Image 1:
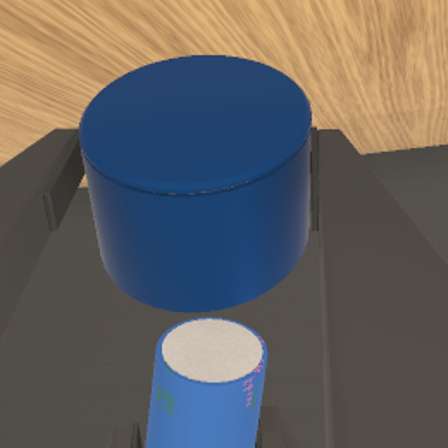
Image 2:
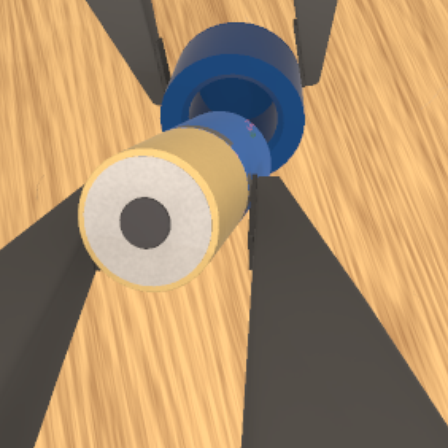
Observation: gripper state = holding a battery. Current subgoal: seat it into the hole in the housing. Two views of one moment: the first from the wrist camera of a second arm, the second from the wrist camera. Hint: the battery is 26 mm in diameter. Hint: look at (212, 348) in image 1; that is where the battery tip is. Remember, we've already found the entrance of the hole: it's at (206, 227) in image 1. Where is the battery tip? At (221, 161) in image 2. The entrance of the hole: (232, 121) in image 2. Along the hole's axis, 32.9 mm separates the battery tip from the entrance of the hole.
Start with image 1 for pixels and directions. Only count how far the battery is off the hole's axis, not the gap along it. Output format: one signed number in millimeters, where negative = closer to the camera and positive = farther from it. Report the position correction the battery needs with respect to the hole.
5
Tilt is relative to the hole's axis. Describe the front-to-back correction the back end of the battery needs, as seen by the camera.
Leaning away from the camera
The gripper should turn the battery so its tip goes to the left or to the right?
So the tip goes to the left.
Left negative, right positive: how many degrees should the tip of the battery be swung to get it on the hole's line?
-10°
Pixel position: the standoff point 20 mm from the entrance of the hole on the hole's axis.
(211, 290)
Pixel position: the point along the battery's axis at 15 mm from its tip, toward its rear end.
(205, 405)
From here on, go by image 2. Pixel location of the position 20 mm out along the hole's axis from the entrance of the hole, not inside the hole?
(228, 154)
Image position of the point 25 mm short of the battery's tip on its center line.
(190, 186)
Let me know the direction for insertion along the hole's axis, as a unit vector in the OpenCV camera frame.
[-0.02, -0.43, 0.90]
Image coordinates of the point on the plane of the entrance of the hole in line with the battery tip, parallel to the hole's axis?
(230, 105)
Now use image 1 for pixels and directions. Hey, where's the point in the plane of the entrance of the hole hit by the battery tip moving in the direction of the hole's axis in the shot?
(204, 246)
